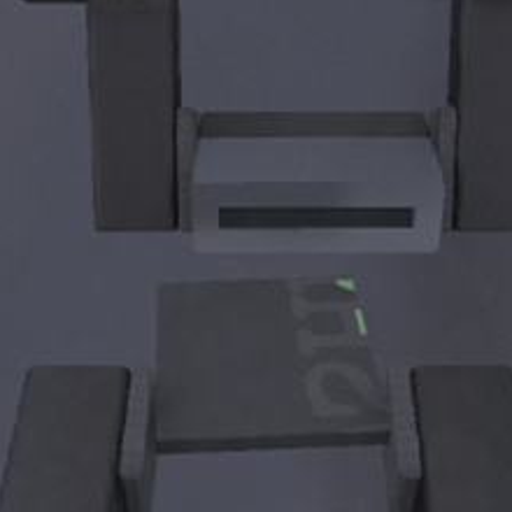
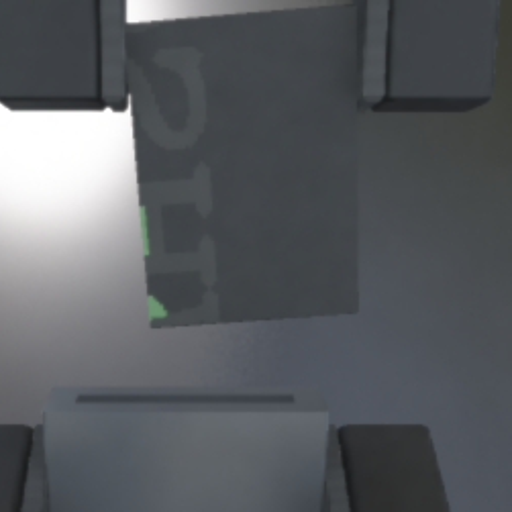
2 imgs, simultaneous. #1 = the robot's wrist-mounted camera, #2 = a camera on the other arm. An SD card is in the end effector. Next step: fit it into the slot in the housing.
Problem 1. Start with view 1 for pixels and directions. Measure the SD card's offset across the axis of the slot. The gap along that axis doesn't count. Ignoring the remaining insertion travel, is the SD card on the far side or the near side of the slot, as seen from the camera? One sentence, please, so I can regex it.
It is on the far side.
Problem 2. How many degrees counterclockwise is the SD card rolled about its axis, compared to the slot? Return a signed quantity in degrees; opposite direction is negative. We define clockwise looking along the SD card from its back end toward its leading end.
0.0
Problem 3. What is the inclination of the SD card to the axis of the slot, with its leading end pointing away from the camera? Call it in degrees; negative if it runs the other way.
0.2
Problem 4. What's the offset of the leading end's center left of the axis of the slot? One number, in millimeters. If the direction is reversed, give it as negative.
8.1
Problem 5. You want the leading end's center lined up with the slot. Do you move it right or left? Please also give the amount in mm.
Right, 8.1 mm
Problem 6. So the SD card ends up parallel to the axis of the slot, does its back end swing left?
Yes
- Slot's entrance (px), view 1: (316, 217)
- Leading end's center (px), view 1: (254, 285)
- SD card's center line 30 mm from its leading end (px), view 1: (272, 430)
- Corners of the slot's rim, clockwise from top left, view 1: (218, 207), (416, 206), (414, 228), (219, 228)
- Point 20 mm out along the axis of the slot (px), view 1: (322, 298)
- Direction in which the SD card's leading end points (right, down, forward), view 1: [-0.06, -0.61, 0.79]
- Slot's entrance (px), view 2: (185, 398)
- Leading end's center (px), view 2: (253, 319)
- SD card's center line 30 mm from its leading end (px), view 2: (239, 35)
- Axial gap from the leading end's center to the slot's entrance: 8.0 mm
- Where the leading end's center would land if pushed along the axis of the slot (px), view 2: (251, 385)
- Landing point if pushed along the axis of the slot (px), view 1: (255, 254)
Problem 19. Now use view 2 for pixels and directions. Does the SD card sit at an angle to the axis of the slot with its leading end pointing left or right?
Right
